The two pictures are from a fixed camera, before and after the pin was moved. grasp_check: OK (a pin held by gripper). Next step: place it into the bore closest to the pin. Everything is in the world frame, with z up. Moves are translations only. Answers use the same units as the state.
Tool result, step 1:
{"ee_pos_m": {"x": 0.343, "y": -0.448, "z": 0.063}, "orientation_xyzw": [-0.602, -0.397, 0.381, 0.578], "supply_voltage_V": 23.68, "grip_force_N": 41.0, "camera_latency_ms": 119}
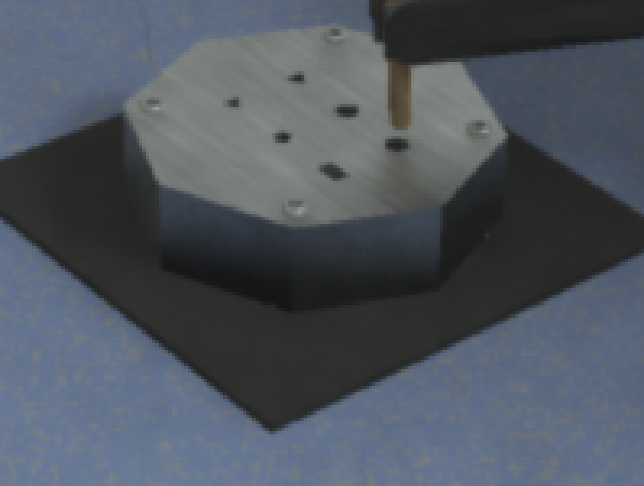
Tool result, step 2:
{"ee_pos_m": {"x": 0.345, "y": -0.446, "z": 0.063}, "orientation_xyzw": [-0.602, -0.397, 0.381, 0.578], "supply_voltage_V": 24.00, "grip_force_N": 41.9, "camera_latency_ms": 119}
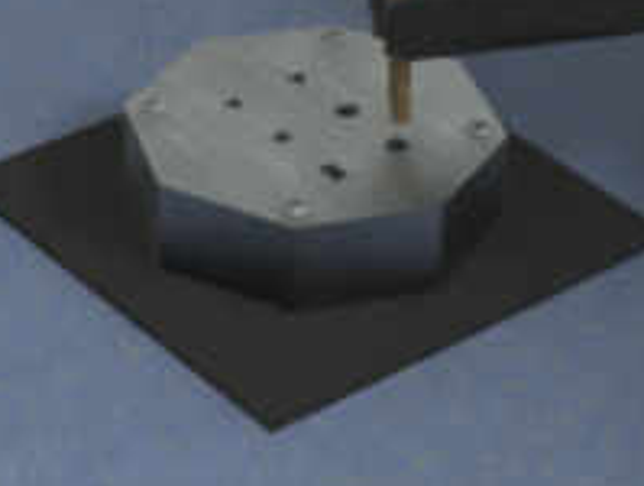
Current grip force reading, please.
41.9 N

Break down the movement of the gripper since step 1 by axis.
{"x": 0.002, "y": 0.002, "z": 0.000}

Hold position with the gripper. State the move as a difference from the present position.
{"x": 0.000, "y": 0.000, "z": 0.000}
